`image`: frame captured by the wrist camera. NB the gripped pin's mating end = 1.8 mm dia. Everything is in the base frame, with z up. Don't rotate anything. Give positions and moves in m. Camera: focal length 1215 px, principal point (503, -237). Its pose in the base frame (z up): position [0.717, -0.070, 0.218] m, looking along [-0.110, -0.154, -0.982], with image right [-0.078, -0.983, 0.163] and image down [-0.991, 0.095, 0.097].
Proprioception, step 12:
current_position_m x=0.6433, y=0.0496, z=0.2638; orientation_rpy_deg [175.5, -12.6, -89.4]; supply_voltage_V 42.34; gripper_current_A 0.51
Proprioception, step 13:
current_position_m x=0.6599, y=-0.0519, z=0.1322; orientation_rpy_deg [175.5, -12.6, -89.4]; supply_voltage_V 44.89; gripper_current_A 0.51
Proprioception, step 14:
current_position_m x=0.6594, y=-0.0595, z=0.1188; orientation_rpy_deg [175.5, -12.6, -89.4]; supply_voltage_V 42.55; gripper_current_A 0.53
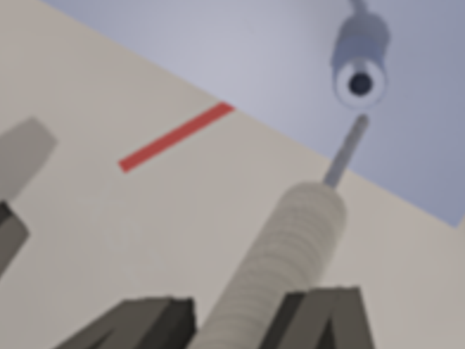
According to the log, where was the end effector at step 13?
x=0.6599, y=-0.0519, z=0.1322
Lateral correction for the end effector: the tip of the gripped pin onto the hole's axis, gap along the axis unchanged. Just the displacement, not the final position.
x=0.0027, y=0.0003, z=0.0000
